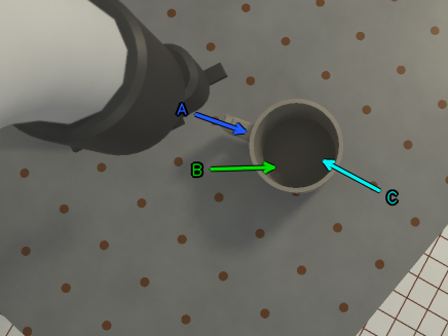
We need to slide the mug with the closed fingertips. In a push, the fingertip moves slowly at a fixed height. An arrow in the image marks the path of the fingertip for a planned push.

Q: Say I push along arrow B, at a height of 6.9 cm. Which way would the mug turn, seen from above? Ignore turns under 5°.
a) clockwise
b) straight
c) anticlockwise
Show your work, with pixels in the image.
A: The push goes from [211, 169] to [273, 167].
In the image, it goes mostly right.
The center of mass is at [291, 148]. Projected to the push's height, it's at [290, 144].
The push's line passes below the center of mass.
Pushing right, below the center of mass, turns it counterclockwise.
Answer: c
